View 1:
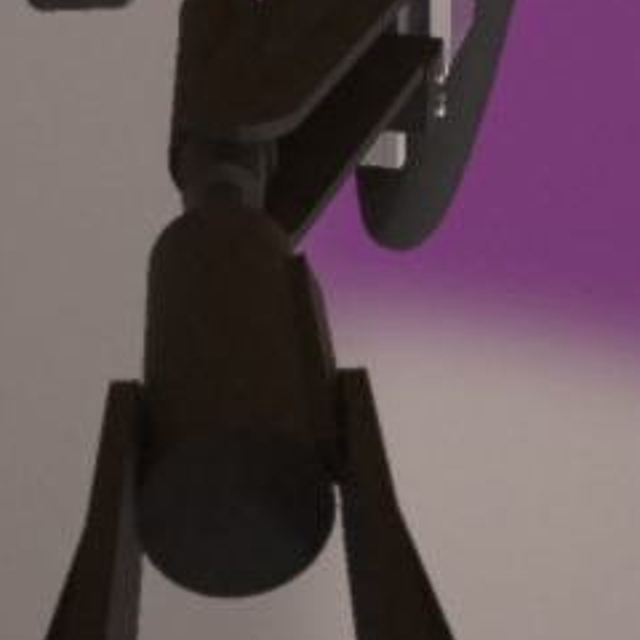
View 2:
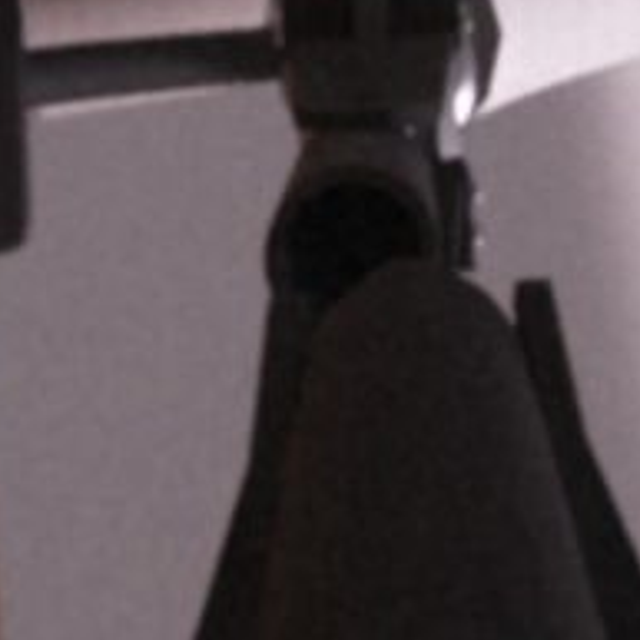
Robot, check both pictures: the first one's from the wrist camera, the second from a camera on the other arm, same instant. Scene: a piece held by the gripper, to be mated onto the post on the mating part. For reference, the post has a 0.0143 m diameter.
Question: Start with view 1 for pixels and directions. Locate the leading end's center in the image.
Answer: [221, 268]

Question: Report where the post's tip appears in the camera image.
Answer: [223, 231]

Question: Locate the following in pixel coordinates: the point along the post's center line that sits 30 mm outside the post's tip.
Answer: [224, 352]

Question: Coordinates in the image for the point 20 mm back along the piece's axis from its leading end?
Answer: [227, 359]

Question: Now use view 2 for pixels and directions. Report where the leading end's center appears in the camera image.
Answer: [352, 256]

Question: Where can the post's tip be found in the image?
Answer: [410, 304]

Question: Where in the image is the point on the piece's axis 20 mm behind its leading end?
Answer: [356, 222]

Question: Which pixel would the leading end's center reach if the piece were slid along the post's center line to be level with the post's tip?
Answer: [347, 307]

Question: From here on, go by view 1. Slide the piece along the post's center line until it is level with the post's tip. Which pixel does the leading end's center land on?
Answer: [221, 194]

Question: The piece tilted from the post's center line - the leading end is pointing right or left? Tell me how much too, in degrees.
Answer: 2° left

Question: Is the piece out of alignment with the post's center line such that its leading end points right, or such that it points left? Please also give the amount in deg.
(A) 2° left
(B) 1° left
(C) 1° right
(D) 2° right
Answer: A

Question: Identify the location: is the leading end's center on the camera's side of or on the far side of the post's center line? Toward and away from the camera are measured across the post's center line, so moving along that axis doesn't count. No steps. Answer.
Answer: camera's side

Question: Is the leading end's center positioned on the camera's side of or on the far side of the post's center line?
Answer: camera's side
